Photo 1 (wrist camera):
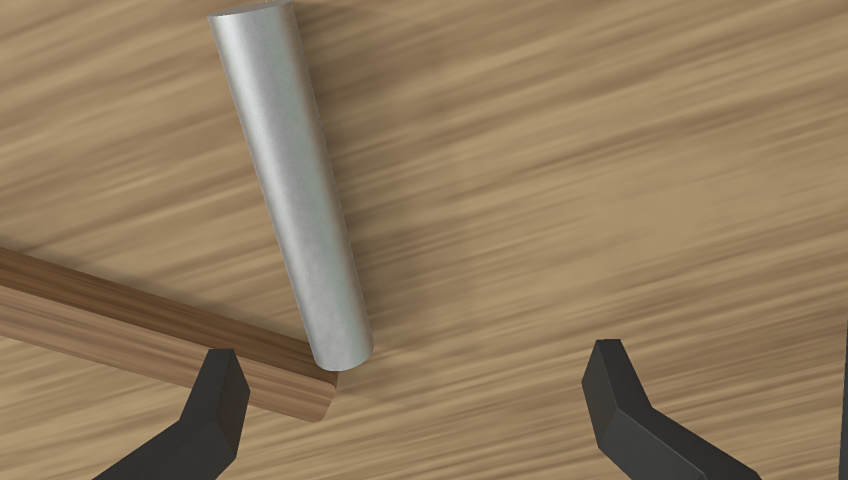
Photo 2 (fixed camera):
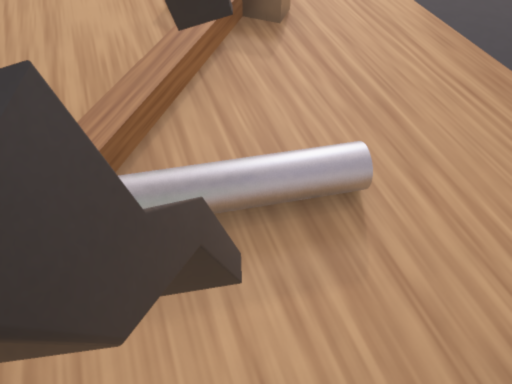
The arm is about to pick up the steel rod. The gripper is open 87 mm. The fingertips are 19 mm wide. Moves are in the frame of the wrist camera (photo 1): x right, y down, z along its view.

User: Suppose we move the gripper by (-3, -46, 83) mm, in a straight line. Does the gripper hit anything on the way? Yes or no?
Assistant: Yes

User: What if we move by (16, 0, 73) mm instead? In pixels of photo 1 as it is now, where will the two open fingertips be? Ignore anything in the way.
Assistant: (346, 327) and (574, 321)

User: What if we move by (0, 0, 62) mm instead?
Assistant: (297, 331) and (538, 325)

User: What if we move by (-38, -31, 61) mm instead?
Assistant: (190, 245) and (433, 240)

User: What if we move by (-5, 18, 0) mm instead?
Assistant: (220, 443) and (566, 433)

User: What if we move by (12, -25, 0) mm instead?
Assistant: (290, 272) and (635, 264)

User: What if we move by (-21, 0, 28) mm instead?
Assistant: (202, 349) and (491, 342)

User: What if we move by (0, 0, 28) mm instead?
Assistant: (272, 349) and (561, 342)
